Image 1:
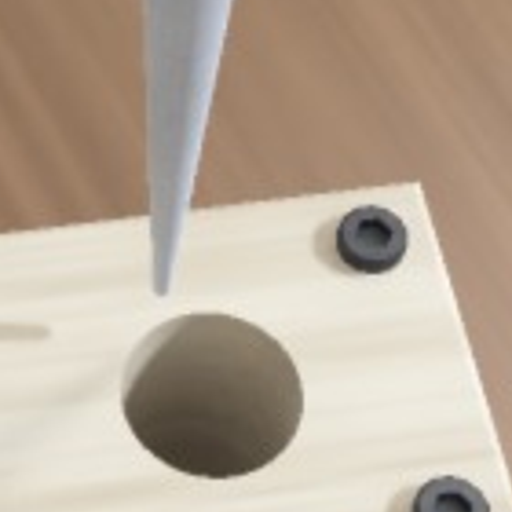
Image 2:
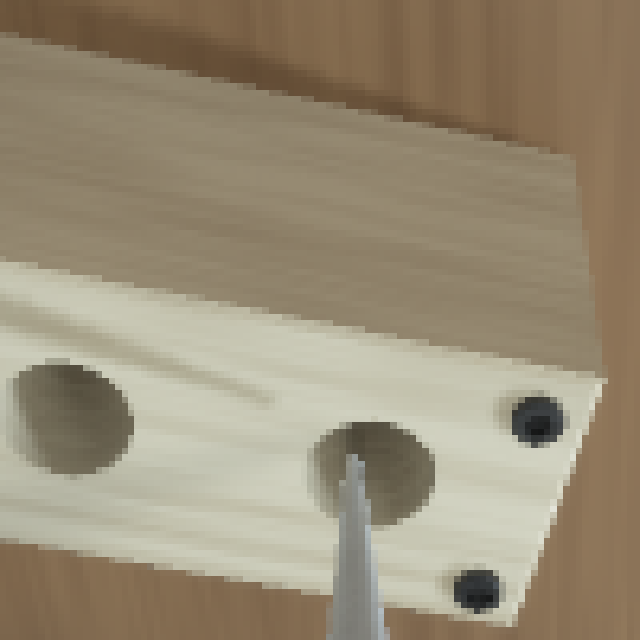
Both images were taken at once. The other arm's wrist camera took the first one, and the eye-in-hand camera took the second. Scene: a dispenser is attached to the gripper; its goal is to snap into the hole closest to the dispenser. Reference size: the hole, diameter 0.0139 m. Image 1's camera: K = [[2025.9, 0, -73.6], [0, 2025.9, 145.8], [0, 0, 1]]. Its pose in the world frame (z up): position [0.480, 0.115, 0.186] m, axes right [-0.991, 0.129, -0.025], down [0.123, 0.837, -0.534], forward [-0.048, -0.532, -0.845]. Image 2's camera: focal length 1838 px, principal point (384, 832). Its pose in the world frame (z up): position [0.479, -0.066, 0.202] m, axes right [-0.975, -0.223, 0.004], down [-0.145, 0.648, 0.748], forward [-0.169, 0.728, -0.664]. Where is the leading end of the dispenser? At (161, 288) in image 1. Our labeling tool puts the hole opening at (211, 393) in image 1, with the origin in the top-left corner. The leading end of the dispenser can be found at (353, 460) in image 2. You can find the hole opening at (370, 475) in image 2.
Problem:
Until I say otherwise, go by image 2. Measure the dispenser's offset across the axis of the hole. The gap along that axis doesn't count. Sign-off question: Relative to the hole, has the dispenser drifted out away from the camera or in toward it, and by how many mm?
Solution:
In toward the camera, 6.7 mm
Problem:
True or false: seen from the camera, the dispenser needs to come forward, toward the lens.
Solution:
False
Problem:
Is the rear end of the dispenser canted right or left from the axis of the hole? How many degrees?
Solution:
right, 1°
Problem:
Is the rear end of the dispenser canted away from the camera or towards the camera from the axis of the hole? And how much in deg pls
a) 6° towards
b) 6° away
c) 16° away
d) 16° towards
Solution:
a
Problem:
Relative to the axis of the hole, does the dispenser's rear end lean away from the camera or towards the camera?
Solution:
towards
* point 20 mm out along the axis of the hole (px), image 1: (239, 266)
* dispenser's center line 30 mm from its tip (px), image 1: (184, 22)
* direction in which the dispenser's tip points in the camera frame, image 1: [0.04, 0.62, 0.78]
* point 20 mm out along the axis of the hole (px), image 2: (369, 602)
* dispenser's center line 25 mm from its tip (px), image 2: (356, 606)
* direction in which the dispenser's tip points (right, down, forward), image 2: [-0.02, -0.67, 0.74]
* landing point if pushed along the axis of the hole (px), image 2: (353, 422)
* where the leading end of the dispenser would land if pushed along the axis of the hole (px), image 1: (155, 326)
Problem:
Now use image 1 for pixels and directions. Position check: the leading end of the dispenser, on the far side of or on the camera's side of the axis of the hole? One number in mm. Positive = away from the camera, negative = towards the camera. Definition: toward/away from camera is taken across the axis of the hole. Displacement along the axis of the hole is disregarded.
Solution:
4.7
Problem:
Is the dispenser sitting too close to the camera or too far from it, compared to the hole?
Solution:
Too far
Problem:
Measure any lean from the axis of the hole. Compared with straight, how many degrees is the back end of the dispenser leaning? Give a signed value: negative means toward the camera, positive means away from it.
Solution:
+6°
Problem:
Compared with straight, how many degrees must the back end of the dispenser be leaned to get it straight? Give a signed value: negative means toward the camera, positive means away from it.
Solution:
-6°
